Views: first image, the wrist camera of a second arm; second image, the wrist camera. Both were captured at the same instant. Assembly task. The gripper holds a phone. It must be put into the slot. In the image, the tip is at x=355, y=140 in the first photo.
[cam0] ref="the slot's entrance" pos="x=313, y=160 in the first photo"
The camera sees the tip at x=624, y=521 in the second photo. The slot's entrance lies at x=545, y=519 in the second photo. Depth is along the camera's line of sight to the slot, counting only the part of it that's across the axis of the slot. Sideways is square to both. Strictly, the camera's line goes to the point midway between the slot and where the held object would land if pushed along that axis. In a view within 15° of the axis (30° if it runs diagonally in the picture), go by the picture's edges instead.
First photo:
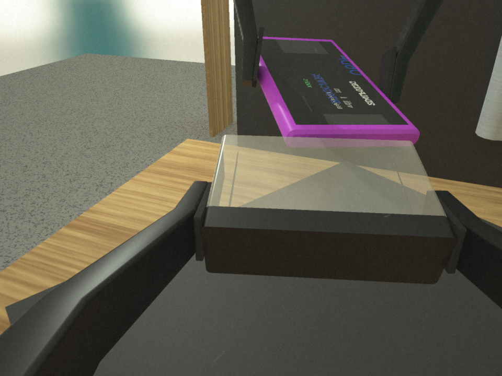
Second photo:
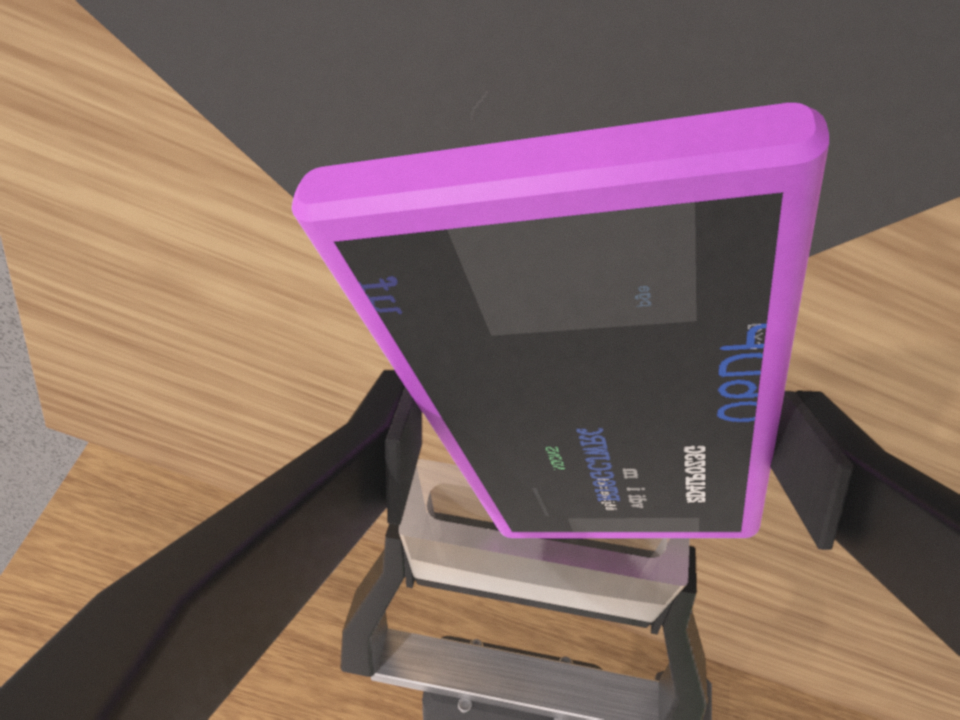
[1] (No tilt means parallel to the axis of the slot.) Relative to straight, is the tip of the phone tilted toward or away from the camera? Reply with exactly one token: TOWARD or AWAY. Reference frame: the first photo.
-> AWAY
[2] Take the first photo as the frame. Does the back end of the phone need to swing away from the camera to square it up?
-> Yes
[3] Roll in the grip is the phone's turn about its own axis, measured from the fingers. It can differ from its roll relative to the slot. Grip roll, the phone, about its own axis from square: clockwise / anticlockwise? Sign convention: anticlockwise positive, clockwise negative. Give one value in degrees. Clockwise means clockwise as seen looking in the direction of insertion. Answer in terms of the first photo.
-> -1
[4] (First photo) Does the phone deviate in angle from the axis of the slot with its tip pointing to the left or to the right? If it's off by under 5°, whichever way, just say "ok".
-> right
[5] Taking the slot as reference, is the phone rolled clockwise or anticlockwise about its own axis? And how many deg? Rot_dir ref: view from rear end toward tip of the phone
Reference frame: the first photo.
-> anticlockwise, 6°
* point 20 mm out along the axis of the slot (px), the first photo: x=311, y=133
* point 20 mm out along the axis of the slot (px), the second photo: x=551, y=490
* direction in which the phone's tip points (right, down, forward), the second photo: [0.24, 0.53, 0.81]
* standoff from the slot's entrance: 12.8 mm
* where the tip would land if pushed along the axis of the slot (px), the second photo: x=615, y=538
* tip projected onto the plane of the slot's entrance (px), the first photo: x=360, y=158
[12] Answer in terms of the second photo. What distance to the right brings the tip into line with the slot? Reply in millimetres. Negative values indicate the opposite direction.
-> -17.6
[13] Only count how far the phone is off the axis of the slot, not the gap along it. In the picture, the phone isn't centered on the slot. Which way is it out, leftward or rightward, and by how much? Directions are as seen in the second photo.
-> Rightward, 17.6 mm
